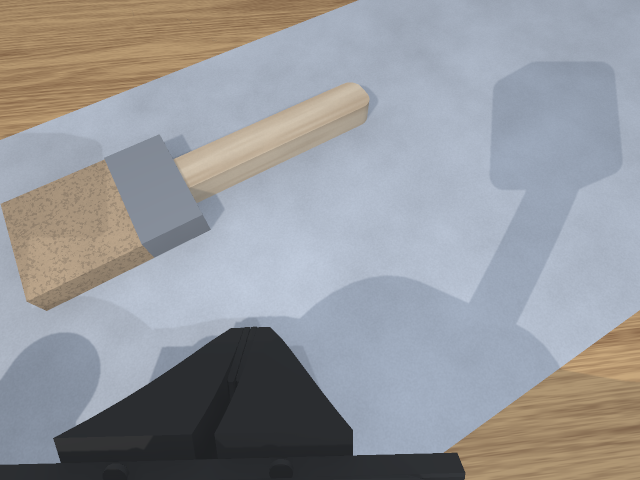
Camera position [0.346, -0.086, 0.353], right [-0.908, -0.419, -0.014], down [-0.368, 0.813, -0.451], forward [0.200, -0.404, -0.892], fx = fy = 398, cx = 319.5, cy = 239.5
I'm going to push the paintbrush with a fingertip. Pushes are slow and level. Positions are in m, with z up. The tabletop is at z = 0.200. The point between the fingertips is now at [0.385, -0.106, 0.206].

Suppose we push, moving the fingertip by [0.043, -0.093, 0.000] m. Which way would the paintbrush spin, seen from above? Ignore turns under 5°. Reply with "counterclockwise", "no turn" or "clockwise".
counterclockwise
